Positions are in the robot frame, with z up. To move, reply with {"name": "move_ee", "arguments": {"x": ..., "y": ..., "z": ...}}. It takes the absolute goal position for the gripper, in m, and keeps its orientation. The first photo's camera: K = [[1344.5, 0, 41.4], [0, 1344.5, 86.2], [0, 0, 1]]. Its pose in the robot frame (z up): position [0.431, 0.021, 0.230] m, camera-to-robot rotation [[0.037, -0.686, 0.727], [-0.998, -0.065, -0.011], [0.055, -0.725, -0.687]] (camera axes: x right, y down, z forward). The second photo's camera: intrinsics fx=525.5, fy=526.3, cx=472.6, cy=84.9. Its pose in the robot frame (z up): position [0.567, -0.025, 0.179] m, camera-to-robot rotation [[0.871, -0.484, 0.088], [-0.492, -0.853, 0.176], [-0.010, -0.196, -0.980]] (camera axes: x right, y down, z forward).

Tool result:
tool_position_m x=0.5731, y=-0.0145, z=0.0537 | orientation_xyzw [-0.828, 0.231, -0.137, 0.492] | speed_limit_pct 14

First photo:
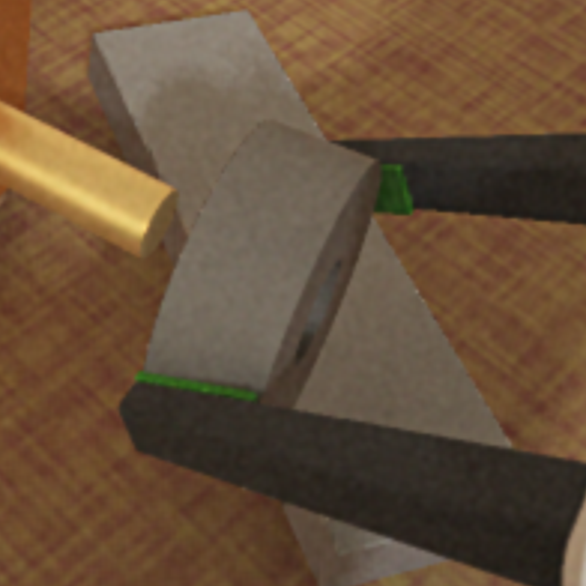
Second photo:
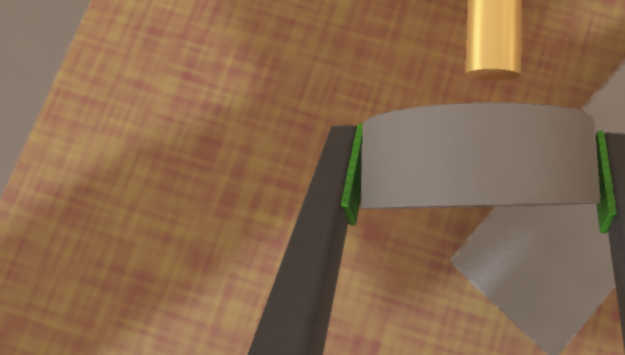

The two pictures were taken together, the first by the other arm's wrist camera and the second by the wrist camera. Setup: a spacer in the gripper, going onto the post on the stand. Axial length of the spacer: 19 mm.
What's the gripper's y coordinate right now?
-0.0145 m

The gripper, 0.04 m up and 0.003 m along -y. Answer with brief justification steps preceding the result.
Now at x=0.5731, y=-0.0145, z=0.0537
Move by x=0.0000, y=-0.0030, z=0.0400
x: 0.5731 + 0.0000 = 0.5731
y: -0.0145 - 0.0030 = -0.0175
z: 0.0537 + 0.0400 = 0.0937
=> {"name": "move_ee", "arguments": {"x": 0.5731, "y": -0.0175, "z": 0.0937}}
